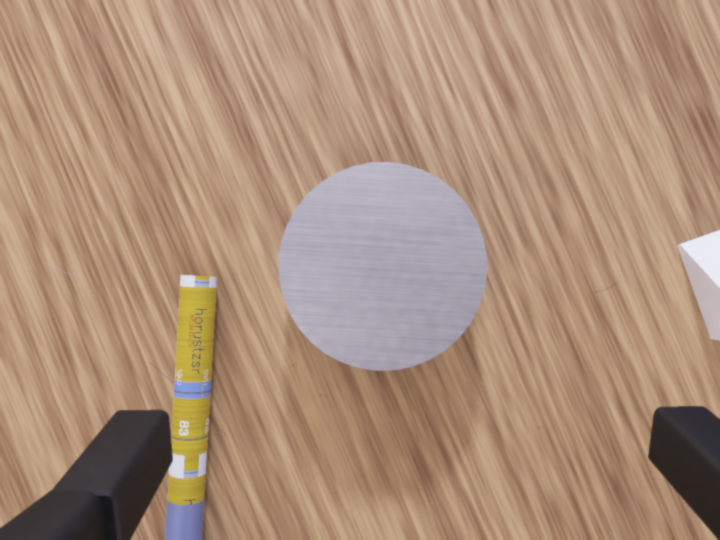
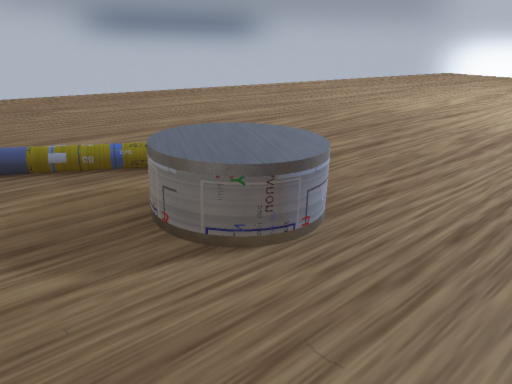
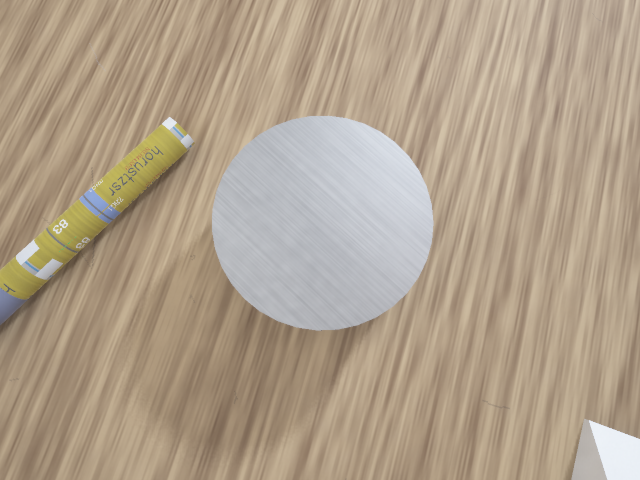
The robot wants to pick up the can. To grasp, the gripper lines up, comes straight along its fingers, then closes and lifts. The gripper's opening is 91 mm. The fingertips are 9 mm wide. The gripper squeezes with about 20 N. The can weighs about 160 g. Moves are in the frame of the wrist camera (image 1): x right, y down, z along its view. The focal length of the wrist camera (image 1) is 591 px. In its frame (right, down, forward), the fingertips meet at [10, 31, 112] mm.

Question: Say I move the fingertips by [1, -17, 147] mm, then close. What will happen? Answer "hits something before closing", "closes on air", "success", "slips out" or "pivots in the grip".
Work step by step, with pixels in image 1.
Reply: Open fingertips: [280, 304] and [486, 303]
Their height above the table: 15 mm
Way in: clear.
The fingers overlap it by 22 mm from their tips.
Width at the pads: 80 mm
Once gripped, the pads press on it about 15° from head-on.
Weight: about 160 g
Center of mass: [381, 266]
The pads can hold that.
Answer: success

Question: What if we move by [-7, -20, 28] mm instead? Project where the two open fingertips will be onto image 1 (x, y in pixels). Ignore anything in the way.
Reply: [178, 317] and [560, 315]
